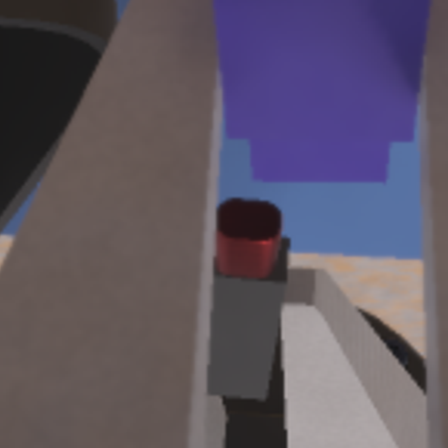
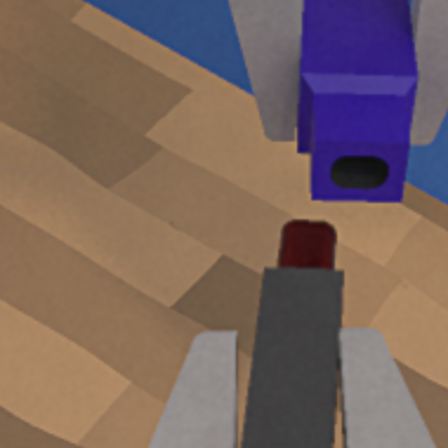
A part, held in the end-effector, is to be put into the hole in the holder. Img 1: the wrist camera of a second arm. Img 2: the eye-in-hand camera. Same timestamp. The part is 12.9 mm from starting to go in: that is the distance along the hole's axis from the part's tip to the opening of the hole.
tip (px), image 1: [249, 219]
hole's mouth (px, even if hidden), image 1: [320, 132]
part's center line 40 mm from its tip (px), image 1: [230, 375]
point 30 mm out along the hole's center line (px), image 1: [318, 271]
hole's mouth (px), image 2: [359, 172]
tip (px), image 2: [309, 233]
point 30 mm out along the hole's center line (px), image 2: [372, 370]
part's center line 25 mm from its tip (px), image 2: [291, 412]
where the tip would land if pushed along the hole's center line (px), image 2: [307, 156]
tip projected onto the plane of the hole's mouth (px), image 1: [244, 154]
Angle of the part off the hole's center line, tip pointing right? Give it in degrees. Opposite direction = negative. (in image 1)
5
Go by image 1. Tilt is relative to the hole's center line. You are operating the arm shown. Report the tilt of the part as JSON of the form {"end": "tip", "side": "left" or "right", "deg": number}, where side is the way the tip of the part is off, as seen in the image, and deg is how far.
{"end": "tip", "side": "right", "deg": 5}
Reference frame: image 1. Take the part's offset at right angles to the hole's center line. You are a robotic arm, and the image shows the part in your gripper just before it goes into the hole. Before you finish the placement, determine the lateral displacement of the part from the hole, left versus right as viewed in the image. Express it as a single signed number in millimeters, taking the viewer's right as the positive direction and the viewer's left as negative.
-6 mm
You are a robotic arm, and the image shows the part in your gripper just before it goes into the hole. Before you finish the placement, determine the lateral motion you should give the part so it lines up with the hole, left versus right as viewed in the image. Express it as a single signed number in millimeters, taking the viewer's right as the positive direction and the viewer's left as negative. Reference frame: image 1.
+6 mm
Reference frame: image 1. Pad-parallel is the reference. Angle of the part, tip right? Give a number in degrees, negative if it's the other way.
5
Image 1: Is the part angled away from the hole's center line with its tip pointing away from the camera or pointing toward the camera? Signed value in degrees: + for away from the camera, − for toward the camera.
1
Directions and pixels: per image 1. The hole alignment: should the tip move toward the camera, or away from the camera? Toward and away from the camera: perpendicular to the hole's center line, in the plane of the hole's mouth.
away
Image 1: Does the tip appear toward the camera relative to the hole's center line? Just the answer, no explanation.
yes
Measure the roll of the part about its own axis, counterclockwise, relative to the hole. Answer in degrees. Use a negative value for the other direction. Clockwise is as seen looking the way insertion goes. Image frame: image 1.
3
